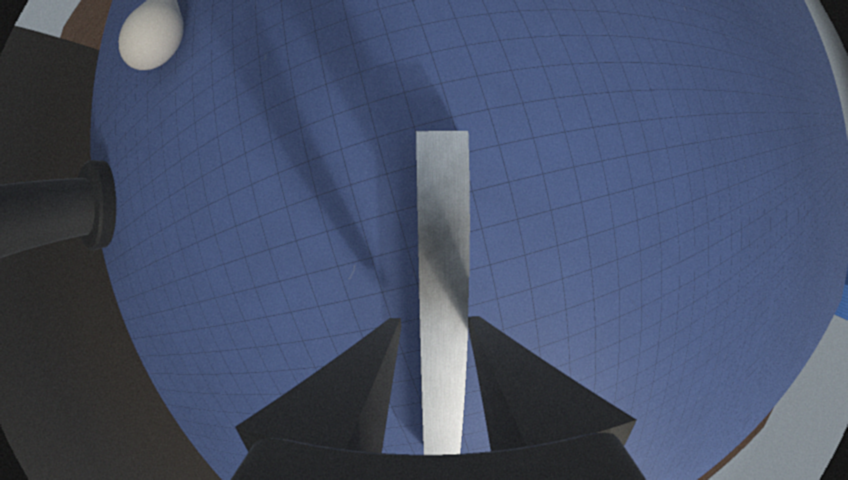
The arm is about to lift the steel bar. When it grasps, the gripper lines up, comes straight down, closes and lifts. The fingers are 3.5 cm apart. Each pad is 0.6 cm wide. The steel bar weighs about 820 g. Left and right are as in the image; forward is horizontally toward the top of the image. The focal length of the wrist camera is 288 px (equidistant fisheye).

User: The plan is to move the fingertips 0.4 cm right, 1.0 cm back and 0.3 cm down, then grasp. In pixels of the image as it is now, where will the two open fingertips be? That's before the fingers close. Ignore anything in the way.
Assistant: [408, 336] and [473, 334]

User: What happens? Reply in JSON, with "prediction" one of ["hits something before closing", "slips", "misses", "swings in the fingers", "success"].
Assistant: {"prediction": "success"}

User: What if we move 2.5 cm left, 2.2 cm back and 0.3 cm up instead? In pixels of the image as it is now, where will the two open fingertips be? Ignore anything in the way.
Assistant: [357, 357] and [420, 359]
